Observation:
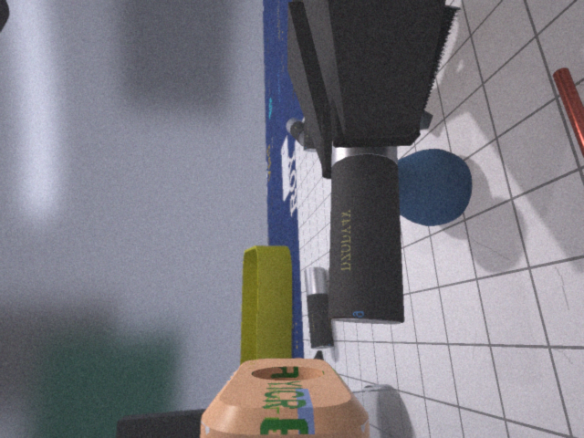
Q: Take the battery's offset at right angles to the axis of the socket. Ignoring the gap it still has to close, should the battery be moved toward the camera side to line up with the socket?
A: No
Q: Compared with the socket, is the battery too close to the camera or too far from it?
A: Too close
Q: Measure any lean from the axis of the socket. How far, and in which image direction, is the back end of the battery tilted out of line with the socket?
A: 3.3° to the right
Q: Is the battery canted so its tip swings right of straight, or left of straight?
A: Left
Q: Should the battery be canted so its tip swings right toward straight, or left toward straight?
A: Right
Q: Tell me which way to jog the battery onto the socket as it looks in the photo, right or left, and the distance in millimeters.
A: Left, 15 millimeters
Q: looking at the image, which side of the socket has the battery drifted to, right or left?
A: right
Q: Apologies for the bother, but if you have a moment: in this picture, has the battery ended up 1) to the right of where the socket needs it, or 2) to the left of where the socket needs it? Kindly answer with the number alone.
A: 1
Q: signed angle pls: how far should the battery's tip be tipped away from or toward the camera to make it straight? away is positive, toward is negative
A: +5.2°
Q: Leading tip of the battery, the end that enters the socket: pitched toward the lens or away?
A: Toward the lens
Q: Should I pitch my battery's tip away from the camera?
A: Yes.
